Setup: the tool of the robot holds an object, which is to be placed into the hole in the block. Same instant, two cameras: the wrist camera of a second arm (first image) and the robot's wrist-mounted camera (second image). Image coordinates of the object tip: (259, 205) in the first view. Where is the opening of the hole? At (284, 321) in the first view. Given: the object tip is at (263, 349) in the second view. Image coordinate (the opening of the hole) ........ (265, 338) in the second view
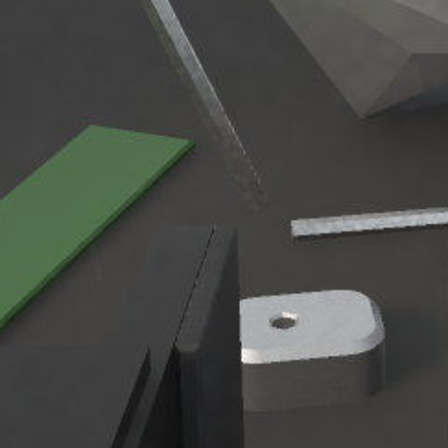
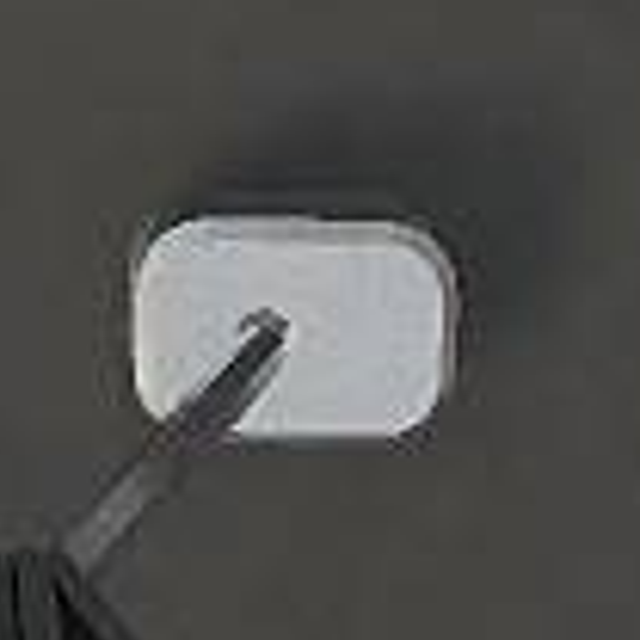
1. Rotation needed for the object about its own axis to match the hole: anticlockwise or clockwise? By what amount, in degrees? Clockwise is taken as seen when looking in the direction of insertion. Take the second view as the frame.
Hard to tell from this view: somewhere between 19° clockwise and 9° anticlockwise. I'd look again from closer, or from another side.
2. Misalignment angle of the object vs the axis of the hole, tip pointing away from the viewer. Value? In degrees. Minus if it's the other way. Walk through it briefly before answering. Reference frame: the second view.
Tip at (263, 349)
30 mm back along its center line: (138, 492)
If it were straight, that would be at (319, 507)
The difference has a component of 62.6 px toward the viewer
At about 16.61 px/mm, that's 62.6 / 16.61 = 3.8 mm
Its back end leans asin(3.8 / 30) = 7° that way, so its tip points away from the viewer
=> 7
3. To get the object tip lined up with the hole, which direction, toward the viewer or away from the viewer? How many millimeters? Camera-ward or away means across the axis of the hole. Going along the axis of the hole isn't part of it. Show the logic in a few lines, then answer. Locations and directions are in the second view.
The second view: tip at (263, 349), hole at (265, 338)
The first view: tip at (259, 205), hole at (284, 321)
Let g be the gap along the axis, d the offset away from the second view's camera, and s the offset to the right in the second view
s ≈ -0.4 mm
In the second view it looks 0.6 mm out along the axis: 0.32 g + 0.95 d = 0.6
In the first view it looks 16.9 mm out along the axis: 0.84 g - 0.49 d + 0.22 s = 16.9
Solving: g = 17.2 mm, d = -5.2 mm
=> away, 5.2 mm
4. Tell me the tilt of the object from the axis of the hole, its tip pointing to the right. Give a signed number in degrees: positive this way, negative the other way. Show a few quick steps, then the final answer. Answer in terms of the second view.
Tip at (263, 349)
30 mm back along its center line: (138, 492)
If it were straight, that would be at (319, 507)
The difference has a component of 165.9 px to the left
At about 16.87 px/mm, that's 165.9 / 16.87 = 9.8 mm
Its back end leans asin(9.8 / 30) = 19° that way, so its tip points to the right
=> 19
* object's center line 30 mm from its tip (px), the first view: (169, 30)
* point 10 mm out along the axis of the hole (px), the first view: (280, 263)
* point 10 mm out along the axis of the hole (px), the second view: (280, 382)
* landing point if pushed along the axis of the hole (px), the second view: (237, 277)
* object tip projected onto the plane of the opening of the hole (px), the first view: (266, 306)
